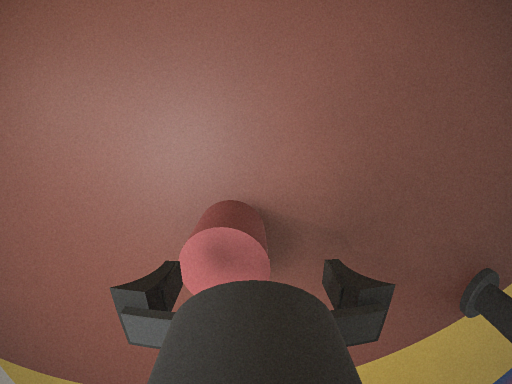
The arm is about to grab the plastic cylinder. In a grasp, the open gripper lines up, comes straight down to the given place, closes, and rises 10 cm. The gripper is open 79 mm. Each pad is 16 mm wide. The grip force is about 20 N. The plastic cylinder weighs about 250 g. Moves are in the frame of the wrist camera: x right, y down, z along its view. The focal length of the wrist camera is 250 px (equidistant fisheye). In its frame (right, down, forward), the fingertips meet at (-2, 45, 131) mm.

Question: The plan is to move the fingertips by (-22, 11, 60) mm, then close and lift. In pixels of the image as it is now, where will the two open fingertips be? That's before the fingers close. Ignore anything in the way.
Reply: (177, 261) and (276, 261)

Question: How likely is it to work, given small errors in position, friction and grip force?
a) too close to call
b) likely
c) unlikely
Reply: b

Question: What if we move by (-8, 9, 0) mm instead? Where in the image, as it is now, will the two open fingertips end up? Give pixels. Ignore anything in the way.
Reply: (169, 286) and (308, 287)

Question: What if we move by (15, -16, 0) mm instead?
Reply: (207, 246) and (350, 243)
